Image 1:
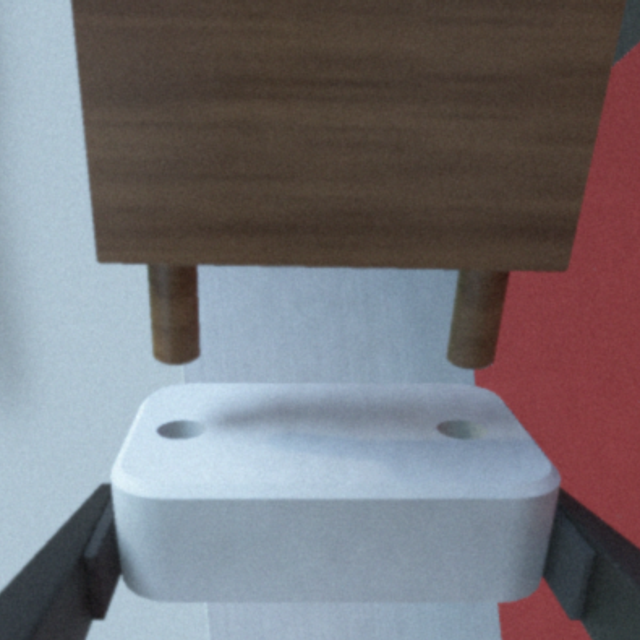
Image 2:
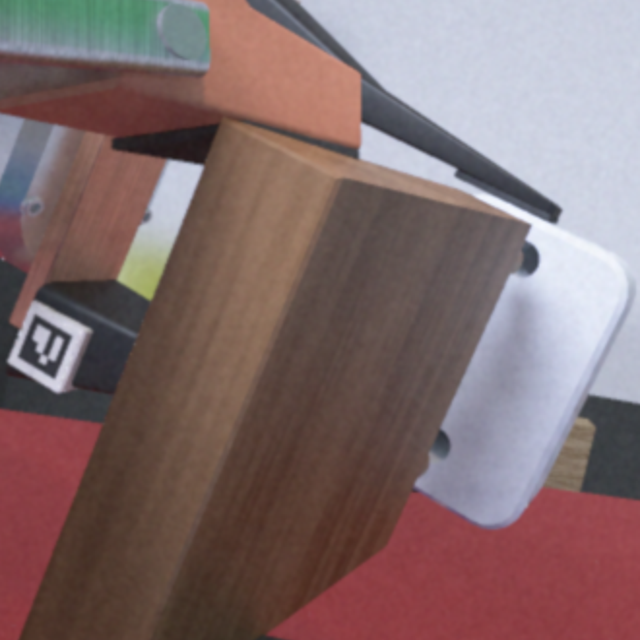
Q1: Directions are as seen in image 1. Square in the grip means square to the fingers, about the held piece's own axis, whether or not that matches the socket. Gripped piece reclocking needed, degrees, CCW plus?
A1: +27°
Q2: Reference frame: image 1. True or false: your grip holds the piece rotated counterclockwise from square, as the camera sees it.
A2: False
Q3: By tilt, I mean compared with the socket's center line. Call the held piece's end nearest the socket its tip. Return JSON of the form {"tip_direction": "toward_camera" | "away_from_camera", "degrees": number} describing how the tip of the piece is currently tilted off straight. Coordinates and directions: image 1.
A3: {"tip_direction": "away_from_camera", "degrees": 3}
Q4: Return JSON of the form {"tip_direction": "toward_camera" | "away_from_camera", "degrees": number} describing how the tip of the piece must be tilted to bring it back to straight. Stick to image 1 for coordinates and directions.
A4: {"tip_direction": "toward_camera", "degrees": 3}
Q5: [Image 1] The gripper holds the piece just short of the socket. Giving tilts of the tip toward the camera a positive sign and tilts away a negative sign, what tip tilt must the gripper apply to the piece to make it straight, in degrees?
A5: +3°
